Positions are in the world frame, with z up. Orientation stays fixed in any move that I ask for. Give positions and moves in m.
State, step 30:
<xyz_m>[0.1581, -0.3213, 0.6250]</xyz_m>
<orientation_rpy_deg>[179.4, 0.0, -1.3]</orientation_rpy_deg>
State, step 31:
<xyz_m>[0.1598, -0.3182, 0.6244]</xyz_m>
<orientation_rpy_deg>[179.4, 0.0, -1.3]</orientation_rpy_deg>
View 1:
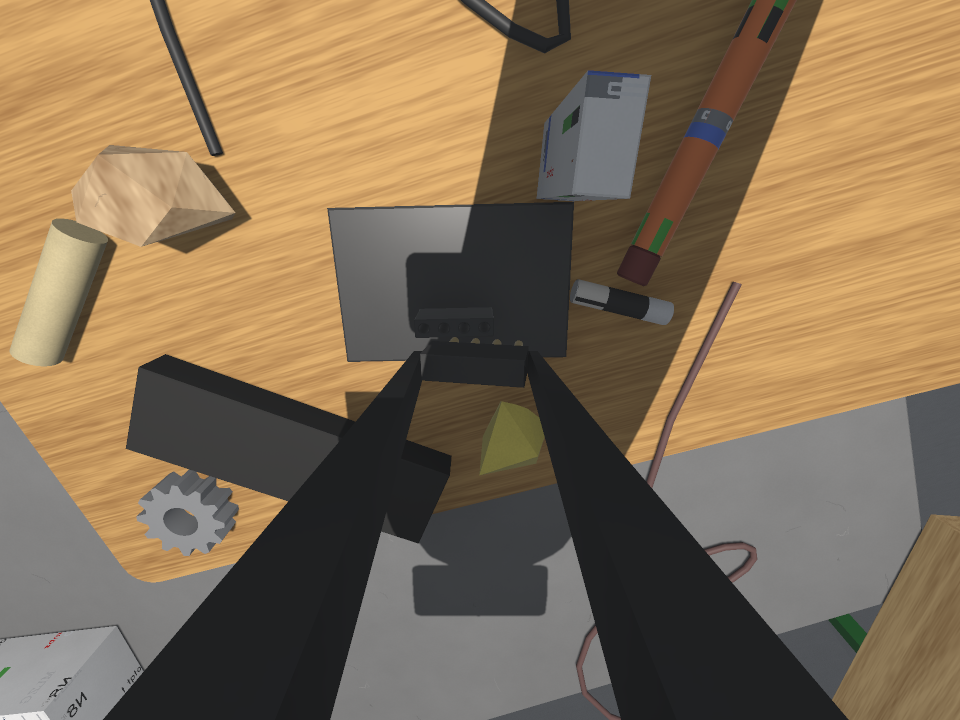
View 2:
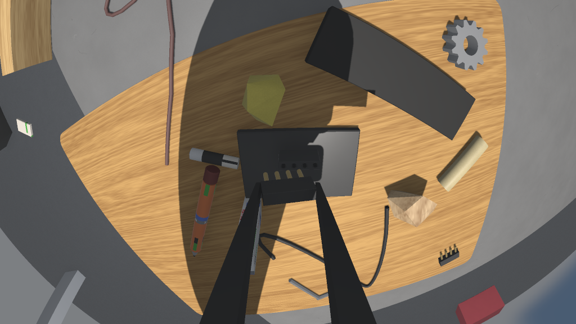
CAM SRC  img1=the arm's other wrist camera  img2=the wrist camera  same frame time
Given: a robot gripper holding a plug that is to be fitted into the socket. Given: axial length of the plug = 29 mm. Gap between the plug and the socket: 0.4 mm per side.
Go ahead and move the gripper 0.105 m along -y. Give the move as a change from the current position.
[0.0000, -0.1050, 0.0000]
